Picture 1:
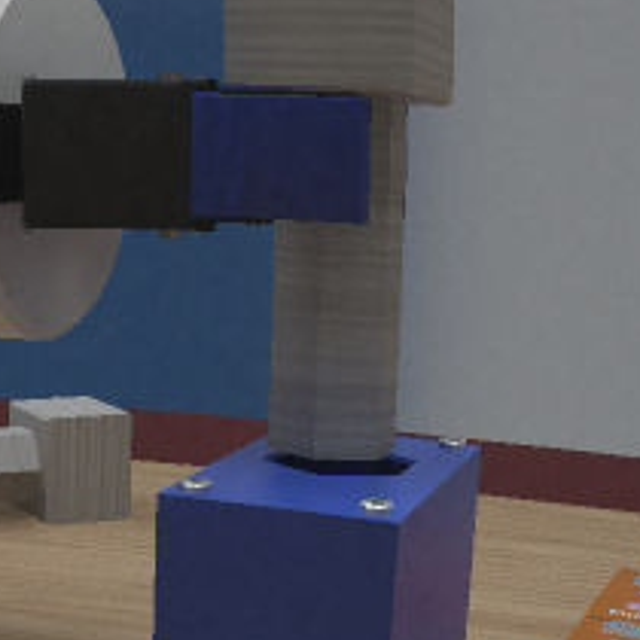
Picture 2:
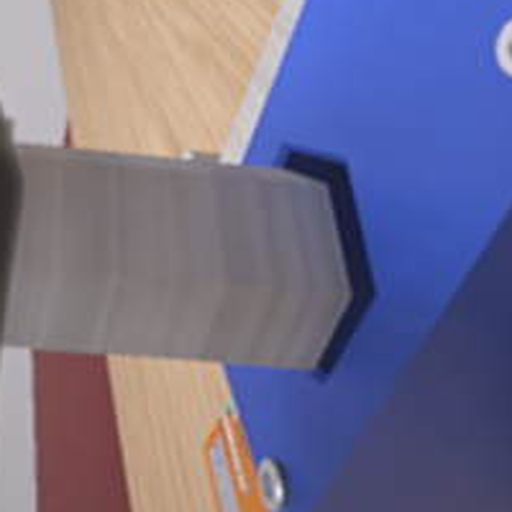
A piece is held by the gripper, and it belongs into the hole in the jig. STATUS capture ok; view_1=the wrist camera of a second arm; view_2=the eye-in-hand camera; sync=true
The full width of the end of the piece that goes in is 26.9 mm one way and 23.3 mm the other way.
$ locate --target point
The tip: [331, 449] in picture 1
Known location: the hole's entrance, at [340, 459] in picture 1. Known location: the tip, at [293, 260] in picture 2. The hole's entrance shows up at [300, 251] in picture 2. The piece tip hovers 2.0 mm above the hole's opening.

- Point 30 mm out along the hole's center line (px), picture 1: [346, 315]
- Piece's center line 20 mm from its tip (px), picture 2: [152, 247]
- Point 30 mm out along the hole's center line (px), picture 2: [93, 226]
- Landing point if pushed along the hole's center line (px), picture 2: [306, 261]
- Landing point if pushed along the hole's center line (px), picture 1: [331, 458]
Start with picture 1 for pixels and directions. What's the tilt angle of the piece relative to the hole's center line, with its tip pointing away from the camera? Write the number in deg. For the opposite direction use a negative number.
-2
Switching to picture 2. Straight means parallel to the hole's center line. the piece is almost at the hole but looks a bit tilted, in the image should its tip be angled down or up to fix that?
its tip should be angled down.
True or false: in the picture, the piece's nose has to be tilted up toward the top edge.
False
